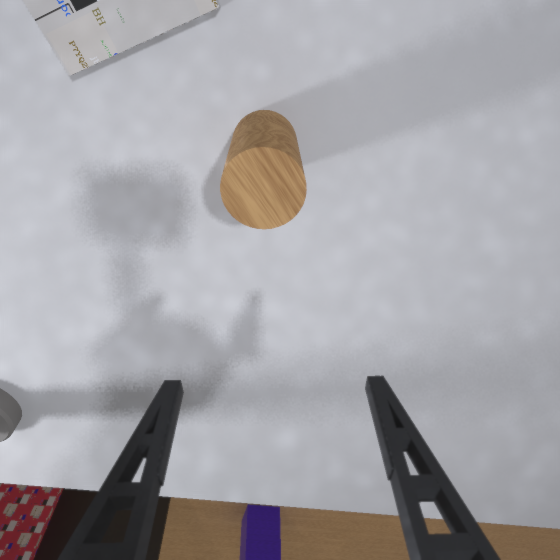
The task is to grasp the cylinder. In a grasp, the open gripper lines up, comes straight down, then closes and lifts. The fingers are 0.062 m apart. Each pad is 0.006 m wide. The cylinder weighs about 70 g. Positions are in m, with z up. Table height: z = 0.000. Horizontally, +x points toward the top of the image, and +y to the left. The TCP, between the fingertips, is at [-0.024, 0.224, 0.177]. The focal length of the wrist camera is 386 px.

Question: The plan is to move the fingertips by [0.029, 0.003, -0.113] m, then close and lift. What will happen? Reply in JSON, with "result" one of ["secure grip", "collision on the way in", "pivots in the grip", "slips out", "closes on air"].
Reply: {"result": "secure grip"}

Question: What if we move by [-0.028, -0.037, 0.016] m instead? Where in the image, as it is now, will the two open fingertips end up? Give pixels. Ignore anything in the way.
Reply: [294, 472] and [471, 467]

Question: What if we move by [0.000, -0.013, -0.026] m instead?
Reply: [227, 332] and [385, 329]

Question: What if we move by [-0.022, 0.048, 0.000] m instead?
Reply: [58, 428] and [227, 424]
